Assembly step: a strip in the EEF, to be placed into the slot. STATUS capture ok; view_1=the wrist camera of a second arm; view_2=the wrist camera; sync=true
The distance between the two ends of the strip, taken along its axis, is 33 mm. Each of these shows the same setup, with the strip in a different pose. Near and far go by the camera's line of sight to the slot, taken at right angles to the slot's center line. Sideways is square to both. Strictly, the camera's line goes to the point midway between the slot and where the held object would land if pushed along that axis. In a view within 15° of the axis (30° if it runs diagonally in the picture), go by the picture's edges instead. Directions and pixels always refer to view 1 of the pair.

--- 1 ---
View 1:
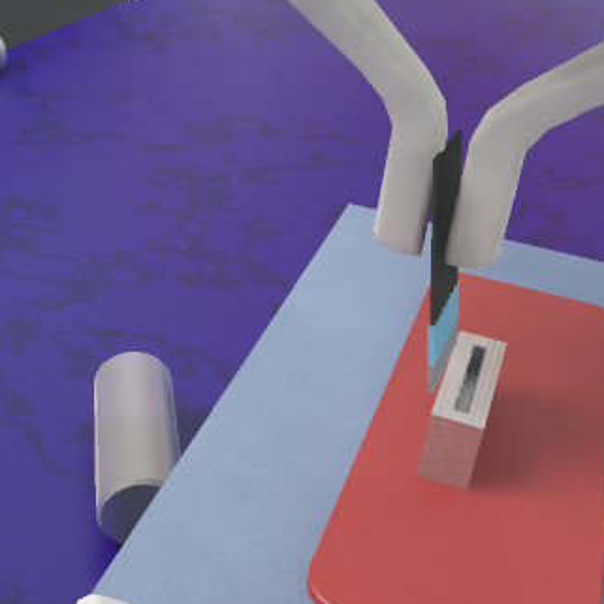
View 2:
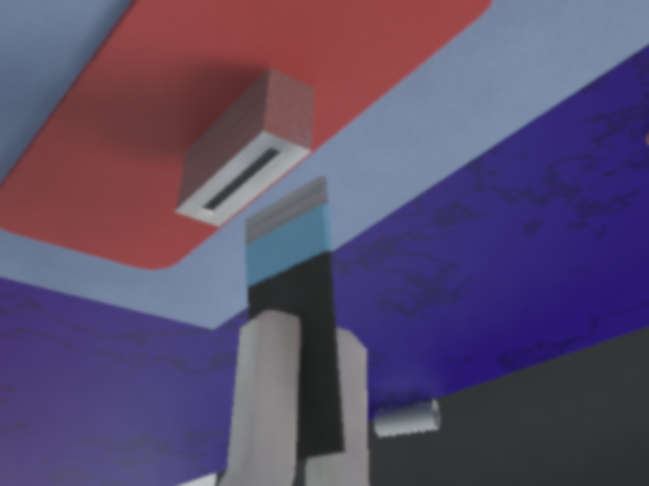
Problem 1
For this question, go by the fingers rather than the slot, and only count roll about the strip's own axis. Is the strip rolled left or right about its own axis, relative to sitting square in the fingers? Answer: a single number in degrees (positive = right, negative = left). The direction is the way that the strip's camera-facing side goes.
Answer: -2

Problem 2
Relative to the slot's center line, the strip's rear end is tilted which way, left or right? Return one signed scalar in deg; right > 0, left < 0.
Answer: -11
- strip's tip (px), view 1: (443, 365)
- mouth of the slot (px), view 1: (471, 376)

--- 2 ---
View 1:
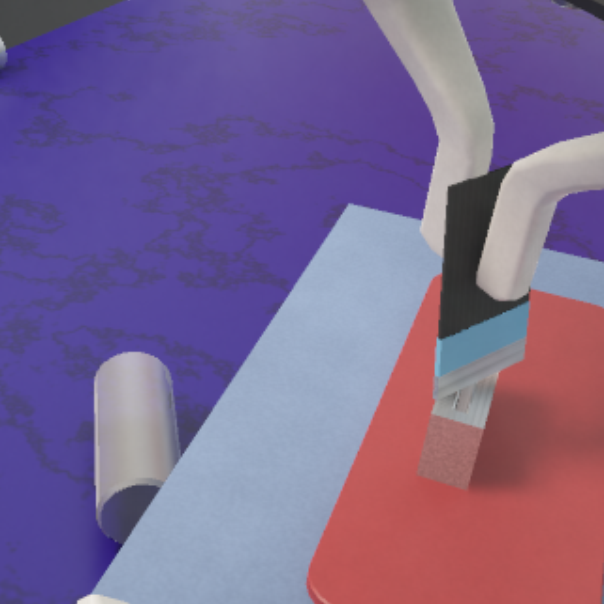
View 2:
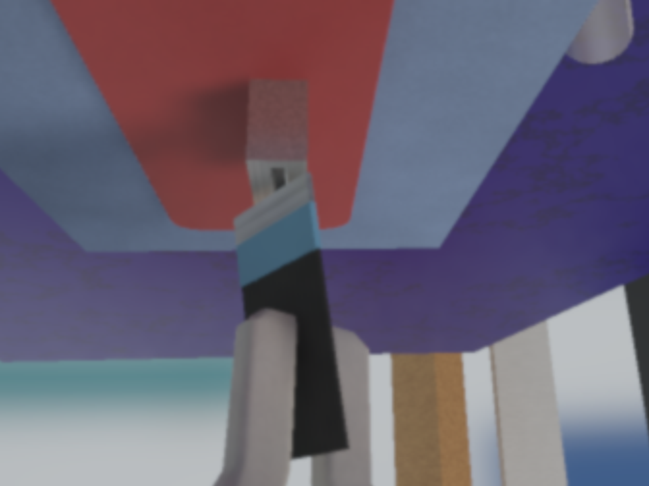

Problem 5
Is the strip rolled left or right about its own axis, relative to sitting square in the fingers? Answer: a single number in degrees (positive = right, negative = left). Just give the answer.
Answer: 0

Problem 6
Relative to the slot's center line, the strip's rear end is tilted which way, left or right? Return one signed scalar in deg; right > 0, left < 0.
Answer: -8
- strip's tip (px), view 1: (479, 378)
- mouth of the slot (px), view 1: (471, 376)

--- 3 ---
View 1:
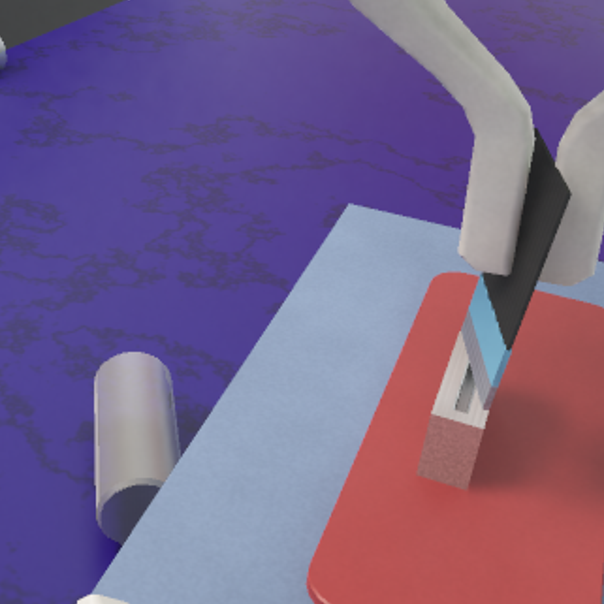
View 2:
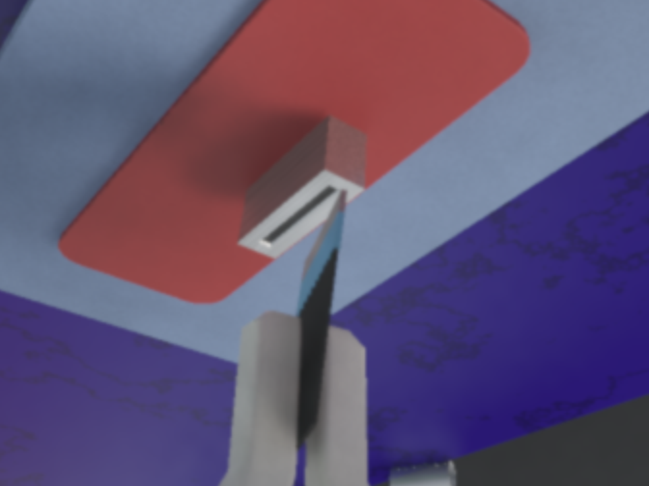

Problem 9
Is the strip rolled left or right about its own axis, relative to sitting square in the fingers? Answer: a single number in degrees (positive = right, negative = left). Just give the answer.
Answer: 18

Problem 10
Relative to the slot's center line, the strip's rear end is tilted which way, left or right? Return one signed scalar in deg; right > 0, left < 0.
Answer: 4
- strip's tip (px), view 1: (474, 368)
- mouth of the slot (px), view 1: (471, 376)

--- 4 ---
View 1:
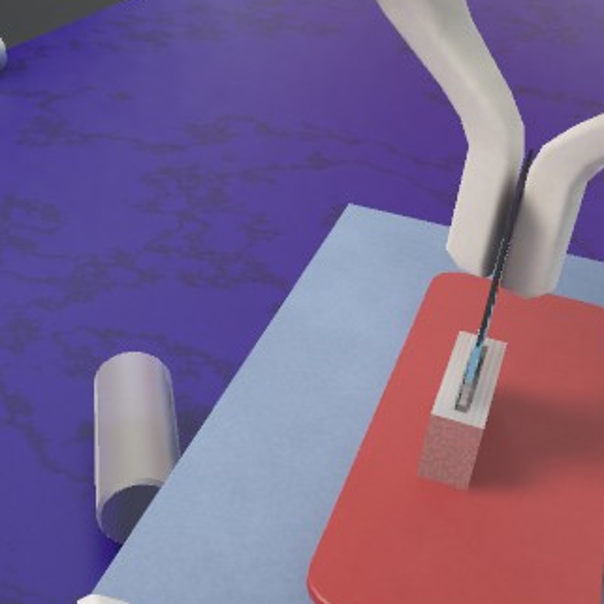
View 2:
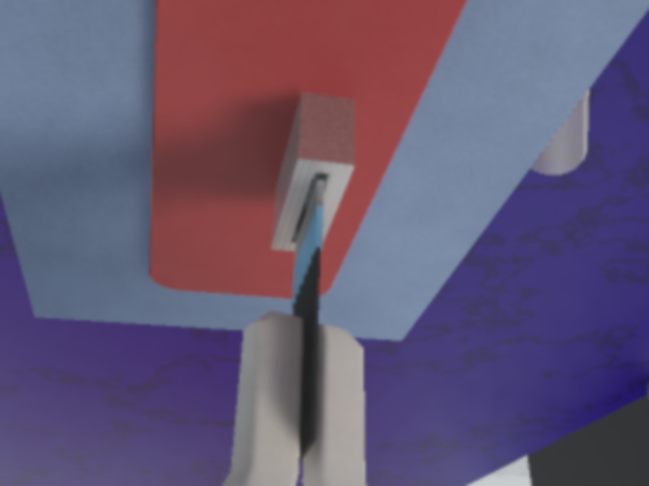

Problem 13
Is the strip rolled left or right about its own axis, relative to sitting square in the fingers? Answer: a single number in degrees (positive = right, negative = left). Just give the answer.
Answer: 24

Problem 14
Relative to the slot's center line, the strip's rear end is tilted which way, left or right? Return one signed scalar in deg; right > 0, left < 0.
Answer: 0
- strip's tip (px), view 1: (472, 372)
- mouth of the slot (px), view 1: (471, 376)

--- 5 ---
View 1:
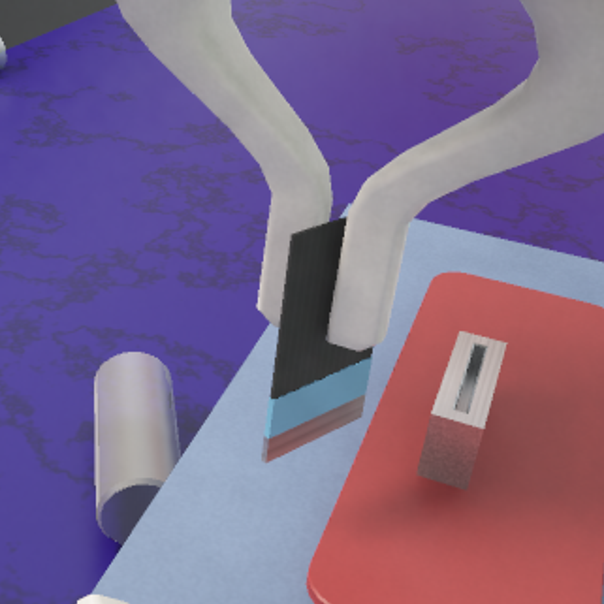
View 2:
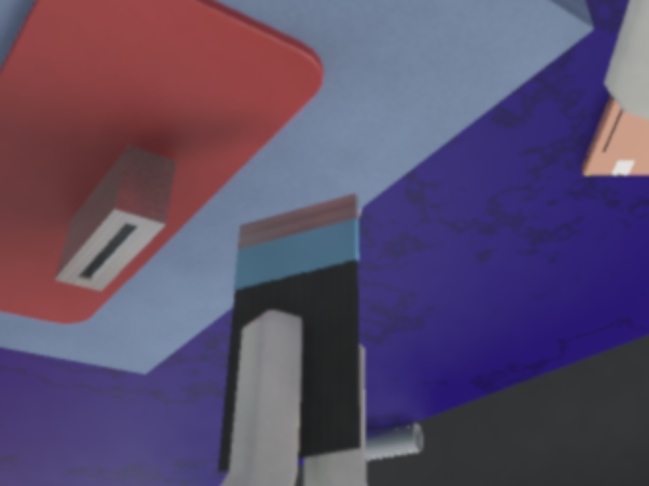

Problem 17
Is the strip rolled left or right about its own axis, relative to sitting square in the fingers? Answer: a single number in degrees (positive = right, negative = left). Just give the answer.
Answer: -27

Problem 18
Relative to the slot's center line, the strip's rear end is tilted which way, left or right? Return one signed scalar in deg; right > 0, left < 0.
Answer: -1
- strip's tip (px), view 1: (313, 437)
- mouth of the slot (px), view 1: (471, 376)

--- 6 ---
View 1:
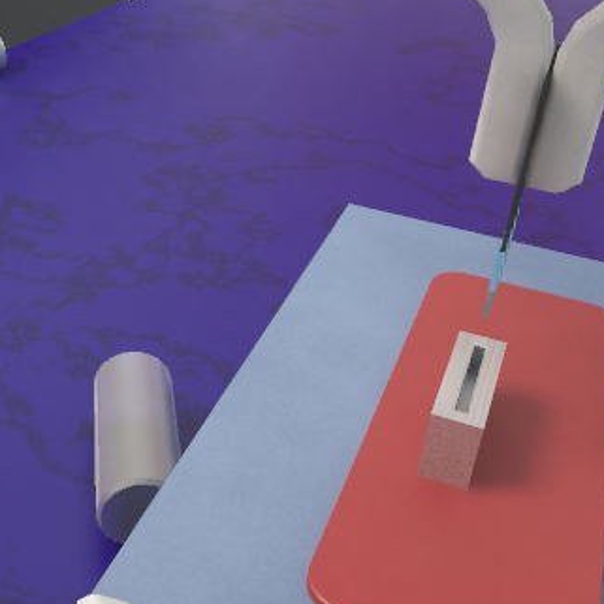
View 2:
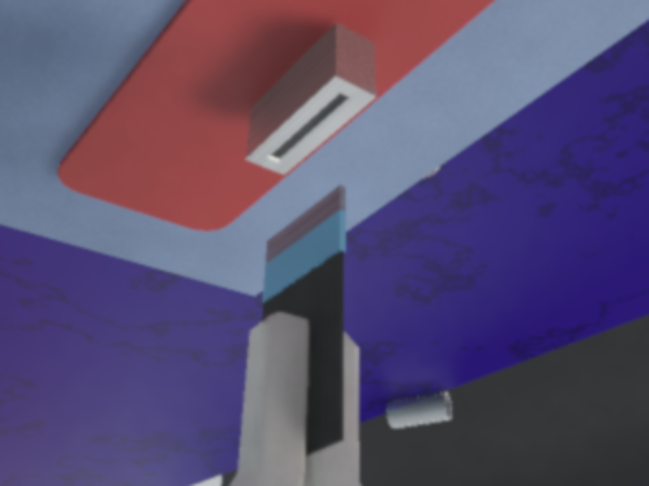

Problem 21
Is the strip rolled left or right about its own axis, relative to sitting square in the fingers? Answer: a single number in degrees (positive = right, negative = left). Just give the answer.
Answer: 0

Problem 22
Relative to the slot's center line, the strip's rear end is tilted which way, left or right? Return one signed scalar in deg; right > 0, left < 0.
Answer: 0
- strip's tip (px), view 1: (494, 286)
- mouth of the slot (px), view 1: (471, 376)
